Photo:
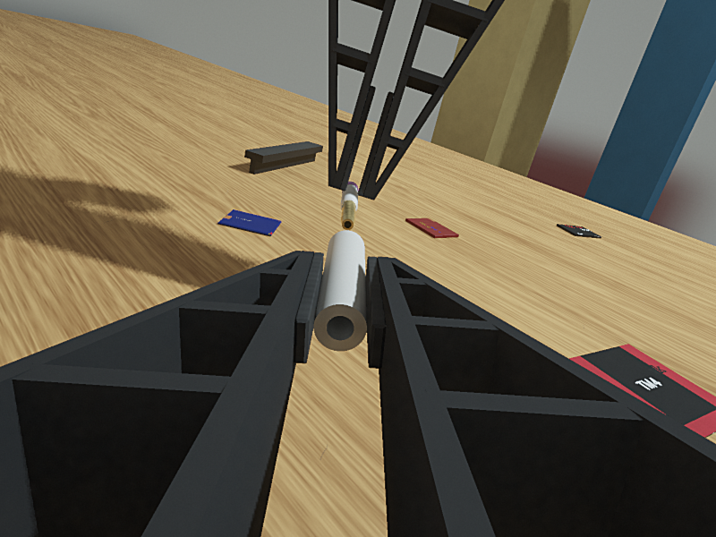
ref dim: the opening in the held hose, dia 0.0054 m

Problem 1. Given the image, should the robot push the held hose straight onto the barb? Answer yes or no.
Yes. It's lined up and straight, so push it straight on.

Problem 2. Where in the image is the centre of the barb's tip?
(347,224)

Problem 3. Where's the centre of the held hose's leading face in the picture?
(346,247)

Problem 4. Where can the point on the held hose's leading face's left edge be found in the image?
(328,246)

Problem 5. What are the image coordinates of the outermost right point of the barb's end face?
(353,225)

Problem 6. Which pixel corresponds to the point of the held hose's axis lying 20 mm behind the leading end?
(344,274)

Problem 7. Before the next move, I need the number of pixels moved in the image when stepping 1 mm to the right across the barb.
3.1

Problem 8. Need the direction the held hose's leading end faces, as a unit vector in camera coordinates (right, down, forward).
[0.00, -0.38, 0.93]

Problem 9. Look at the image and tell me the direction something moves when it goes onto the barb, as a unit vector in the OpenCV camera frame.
[0.00, -0.38, 0.93]

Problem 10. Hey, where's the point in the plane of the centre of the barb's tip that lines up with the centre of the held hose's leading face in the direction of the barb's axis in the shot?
(348,224)
